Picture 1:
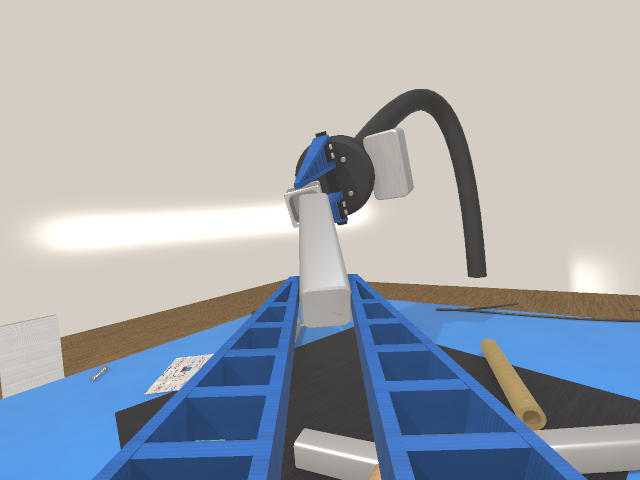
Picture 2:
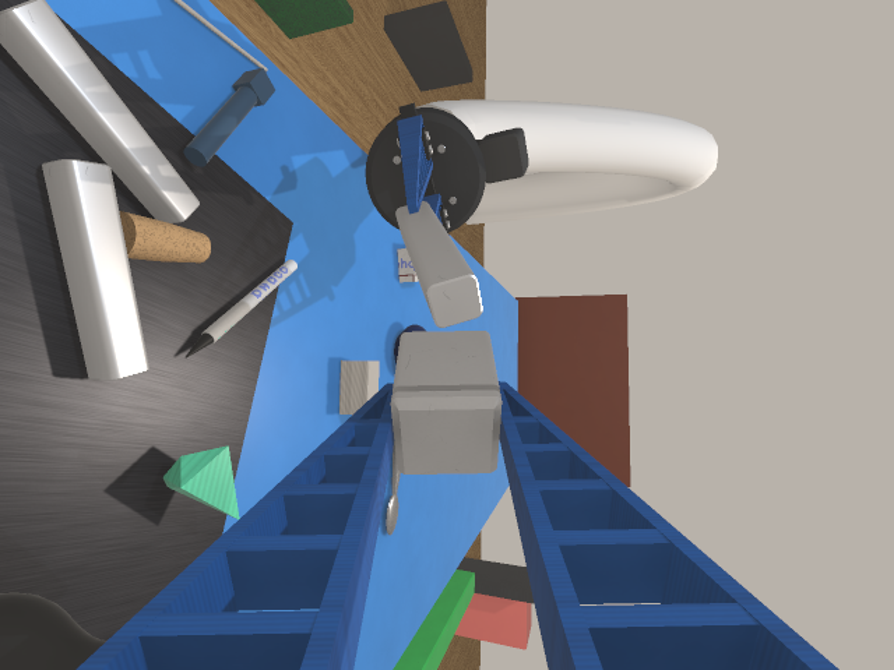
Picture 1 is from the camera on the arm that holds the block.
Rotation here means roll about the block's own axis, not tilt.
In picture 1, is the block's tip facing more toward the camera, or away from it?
away

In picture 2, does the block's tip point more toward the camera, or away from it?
toward

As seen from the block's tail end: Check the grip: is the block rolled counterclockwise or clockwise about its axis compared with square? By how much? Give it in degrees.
counterclockwise, 1°

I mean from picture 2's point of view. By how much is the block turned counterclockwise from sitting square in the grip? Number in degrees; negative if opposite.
-1
